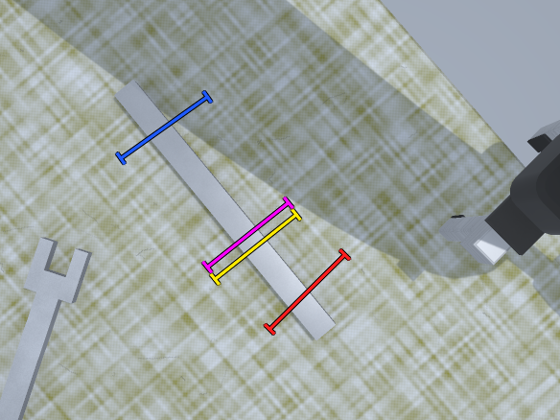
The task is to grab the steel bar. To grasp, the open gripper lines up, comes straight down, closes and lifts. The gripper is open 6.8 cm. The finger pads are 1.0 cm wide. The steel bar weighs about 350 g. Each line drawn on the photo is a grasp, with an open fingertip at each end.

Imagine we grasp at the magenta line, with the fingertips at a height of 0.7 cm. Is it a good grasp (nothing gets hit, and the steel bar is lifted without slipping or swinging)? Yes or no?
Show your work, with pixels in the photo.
Open fingertips: [207, 267] and [288, 202]
Way in: clear.
The fingers overlap it by 0.6 cm from their tips.
Width at the pads: 1.6 cm
Once gripped, the pads press on it head-on.
Weight: about 350 g
Center of mass: [225, 209], 2.2 cm horizontally from the middle of where it's gripped
The pads can hold that.
Answer: Yes
